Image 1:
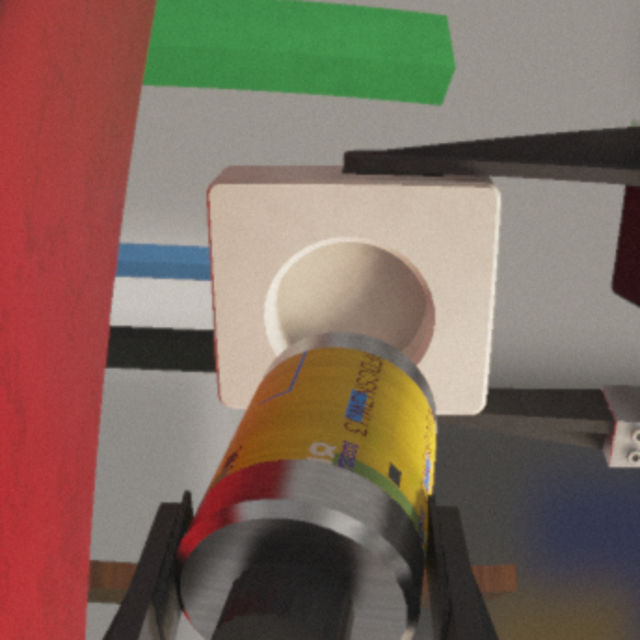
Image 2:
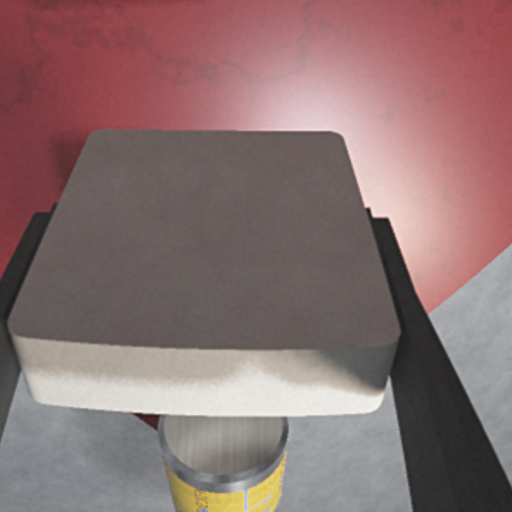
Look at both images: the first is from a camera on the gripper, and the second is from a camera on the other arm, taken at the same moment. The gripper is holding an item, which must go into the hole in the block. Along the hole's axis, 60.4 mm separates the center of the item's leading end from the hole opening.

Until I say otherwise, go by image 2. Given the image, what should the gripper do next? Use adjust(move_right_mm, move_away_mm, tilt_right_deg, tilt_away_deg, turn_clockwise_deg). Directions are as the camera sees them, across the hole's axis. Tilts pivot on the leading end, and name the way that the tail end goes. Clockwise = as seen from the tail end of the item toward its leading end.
adjust(2.1, 1.6, -1, -5, 0)
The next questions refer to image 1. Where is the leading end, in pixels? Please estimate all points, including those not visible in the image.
(346,410)
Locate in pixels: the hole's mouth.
(349,319)
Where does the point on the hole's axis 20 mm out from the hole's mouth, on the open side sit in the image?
(346,346)
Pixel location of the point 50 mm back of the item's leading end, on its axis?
(308,548)
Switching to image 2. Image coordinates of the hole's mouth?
(231,282)
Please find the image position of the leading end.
(223,423)
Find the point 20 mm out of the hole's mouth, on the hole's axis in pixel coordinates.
(230,335)
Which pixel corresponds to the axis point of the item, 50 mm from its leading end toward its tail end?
(225,486)
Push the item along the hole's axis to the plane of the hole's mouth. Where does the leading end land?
(222,286)
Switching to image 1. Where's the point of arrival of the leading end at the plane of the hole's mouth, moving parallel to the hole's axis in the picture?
(355,313)
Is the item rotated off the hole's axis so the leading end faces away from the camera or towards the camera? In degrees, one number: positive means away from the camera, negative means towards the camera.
-2
